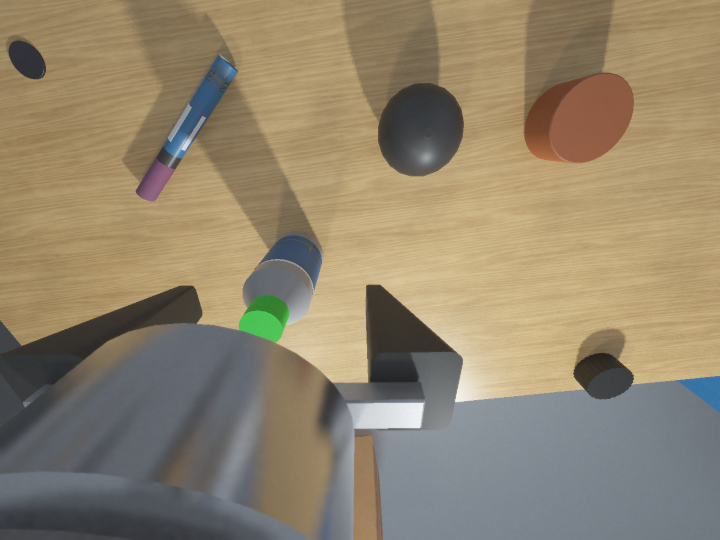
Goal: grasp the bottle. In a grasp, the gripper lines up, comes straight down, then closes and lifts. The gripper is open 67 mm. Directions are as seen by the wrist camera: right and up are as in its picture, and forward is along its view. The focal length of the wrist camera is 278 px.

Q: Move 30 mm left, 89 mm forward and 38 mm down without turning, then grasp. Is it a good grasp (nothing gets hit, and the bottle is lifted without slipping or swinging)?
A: No.

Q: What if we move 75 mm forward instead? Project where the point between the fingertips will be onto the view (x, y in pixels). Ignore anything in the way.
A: [313, 288]

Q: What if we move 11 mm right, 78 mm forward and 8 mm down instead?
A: [330, 300]
